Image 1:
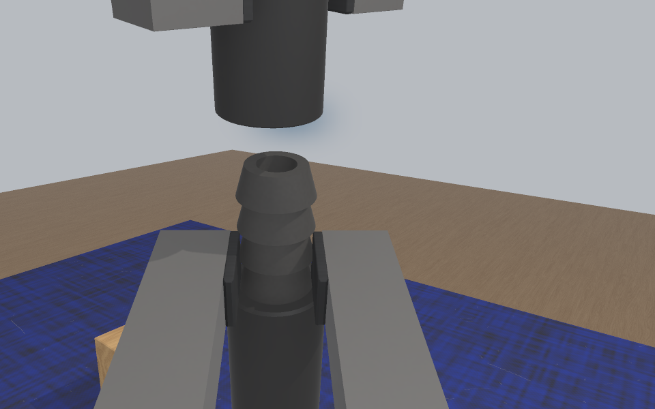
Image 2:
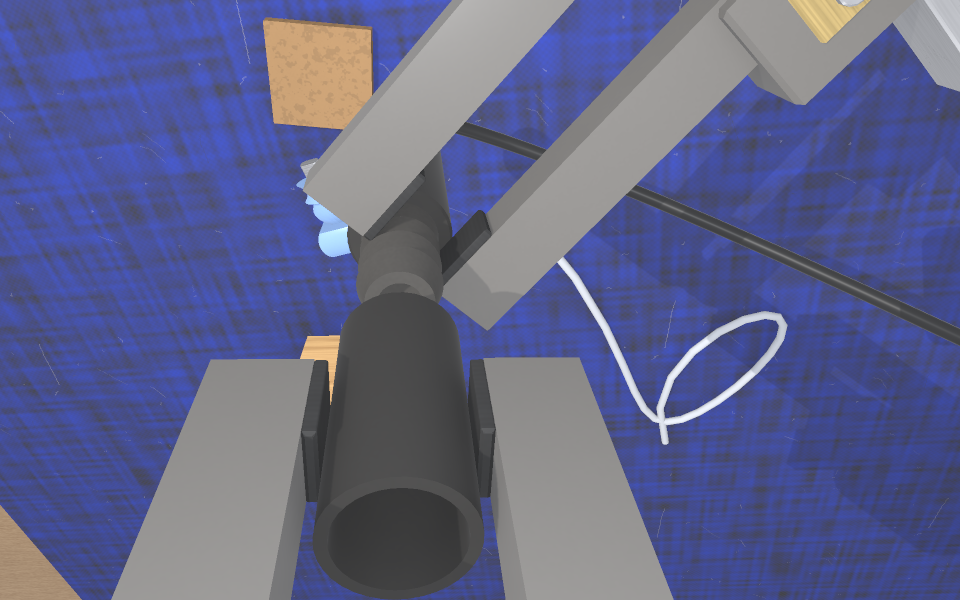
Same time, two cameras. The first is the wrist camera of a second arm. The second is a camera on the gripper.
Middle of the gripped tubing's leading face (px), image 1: [269, 110]
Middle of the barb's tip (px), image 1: [276, 163]
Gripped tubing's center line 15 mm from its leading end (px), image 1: [269, 26]
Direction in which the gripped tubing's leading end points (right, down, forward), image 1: [-0.05, 0.88, 0.47]
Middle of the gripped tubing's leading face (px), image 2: [400, 343]
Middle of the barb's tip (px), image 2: [400, 303]
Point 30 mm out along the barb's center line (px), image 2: [399, 406]
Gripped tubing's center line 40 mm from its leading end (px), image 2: [399, 522]
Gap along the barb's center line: 10 mm
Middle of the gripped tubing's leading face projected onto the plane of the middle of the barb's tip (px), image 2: [400, 313]
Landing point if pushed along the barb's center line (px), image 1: [269, 160]

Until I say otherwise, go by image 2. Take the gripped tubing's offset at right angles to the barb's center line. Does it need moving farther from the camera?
No.

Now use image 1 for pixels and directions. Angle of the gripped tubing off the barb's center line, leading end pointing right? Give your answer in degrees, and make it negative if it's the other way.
0.0
